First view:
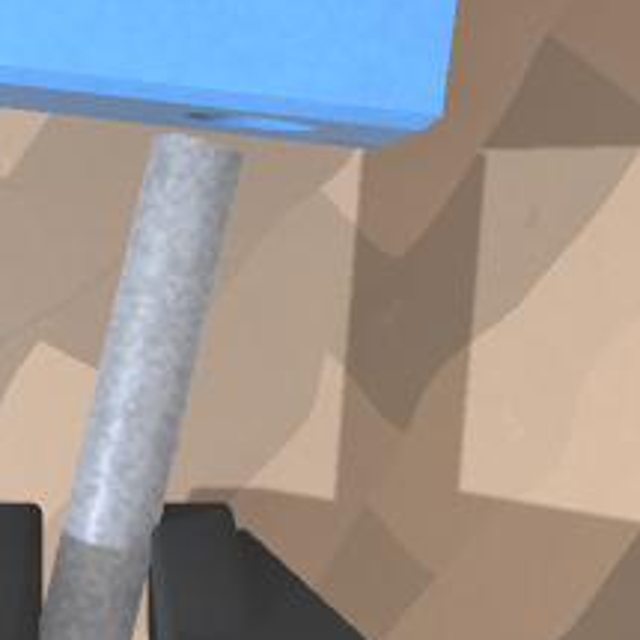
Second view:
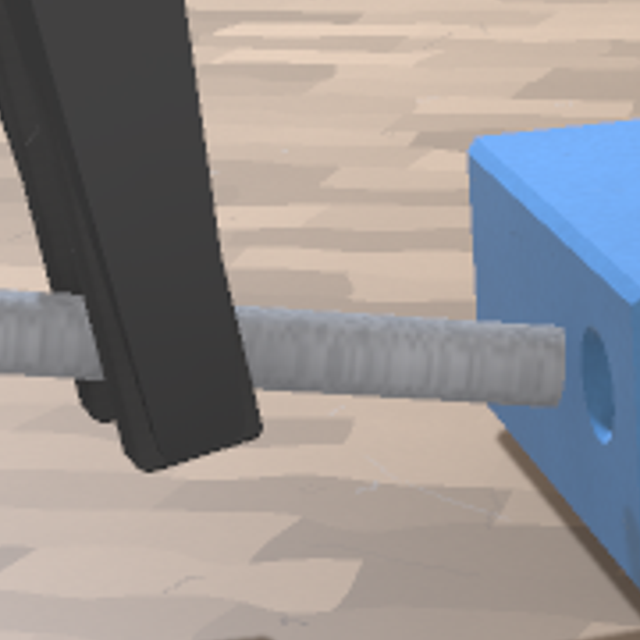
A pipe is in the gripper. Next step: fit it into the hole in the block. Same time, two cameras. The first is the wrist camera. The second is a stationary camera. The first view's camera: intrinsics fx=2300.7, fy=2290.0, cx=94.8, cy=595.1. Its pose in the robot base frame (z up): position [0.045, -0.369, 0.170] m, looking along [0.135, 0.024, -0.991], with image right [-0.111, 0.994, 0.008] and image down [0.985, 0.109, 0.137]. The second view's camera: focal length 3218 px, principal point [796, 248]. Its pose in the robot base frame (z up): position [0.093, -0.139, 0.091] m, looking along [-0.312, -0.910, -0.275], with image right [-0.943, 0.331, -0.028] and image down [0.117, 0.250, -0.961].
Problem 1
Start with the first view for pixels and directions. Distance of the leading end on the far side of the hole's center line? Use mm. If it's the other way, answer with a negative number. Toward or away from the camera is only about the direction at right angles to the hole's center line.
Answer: -0.9

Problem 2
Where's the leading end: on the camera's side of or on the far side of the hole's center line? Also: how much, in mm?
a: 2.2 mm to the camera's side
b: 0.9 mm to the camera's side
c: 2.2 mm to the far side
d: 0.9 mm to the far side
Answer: b

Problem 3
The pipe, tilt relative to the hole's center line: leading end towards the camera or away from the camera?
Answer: away

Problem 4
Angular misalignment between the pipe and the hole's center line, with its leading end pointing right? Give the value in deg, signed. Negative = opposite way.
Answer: 6

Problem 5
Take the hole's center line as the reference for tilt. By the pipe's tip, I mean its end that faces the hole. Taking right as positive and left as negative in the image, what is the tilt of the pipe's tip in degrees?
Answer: 6°

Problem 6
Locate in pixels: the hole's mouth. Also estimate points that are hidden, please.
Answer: [248, 122]

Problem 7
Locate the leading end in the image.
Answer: [198, 148]

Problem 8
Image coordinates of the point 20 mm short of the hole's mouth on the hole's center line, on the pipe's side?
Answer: [212, 423]

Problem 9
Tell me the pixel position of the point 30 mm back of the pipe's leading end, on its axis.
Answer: [94, 593]

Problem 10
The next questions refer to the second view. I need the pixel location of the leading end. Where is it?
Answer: [558, 367]

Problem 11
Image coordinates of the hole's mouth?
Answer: [597, 384]

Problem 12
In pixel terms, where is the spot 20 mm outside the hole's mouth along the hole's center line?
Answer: [331, 420]

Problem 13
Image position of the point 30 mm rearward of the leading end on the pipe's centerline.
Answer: [151, 341]

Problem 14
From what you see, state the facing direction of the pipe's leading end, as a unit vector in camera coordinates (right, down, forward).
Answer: [0.97, 0.07, 0.24]

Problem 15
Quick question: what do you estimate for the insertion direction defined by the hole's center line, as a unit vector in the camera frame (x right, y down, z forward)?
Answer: [0.94, -0.12, 0.31]

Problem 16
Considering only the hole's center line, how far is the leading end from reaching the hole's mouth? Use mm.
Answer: 2.1 mm

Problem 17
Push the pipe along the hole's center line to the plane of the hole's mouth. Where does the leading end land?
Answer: [585, 363]

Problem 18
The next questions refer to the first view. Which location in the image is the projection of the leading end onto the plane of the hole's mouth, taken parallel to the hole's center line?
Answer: [202, 115]

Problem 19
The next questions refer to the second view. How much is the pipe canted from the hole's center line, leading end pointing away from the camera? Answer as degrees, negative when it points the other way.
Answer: -4

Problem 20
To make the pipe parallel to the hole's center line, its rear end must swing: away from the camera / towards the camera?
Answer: towards
